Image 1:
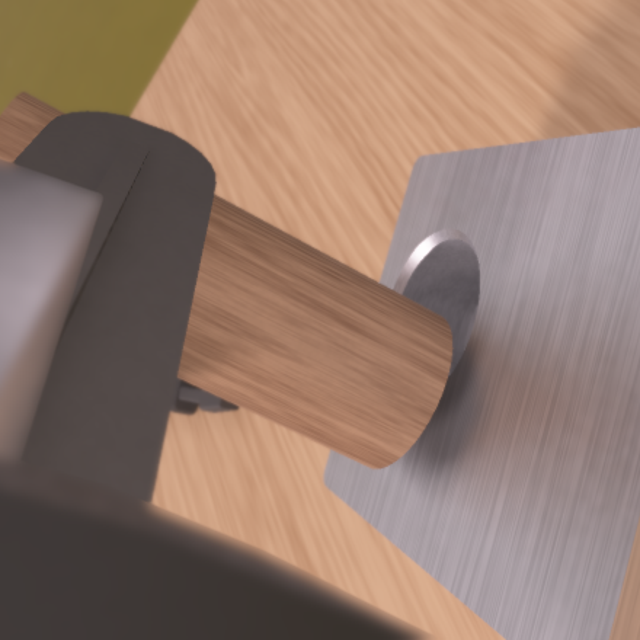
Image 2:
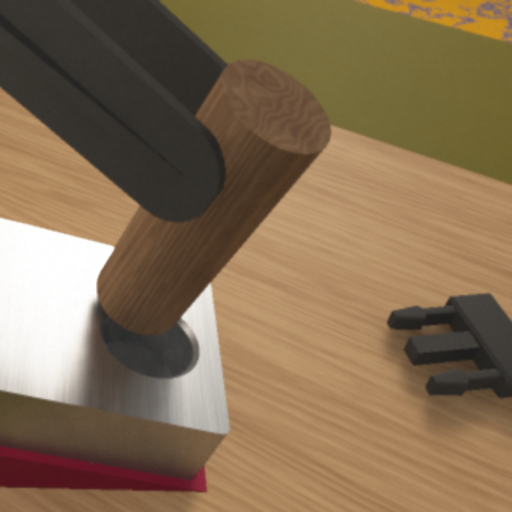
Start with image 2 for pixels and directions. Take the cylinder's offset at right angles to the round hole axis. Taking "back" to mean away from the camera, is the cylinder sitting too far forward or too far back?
too far back

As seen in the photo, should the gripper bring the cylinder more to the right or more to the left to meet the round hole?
It should bring it more to the right.

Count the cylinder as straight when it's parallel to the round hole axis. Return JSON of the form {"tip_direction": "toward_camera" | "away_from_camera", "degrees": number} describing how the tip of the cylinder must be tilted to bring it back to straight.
{"tip_direction": "toward_camera", "degrees": 8}

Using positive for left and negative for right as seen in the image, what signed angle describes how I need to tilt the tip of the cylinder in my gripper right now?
-8°
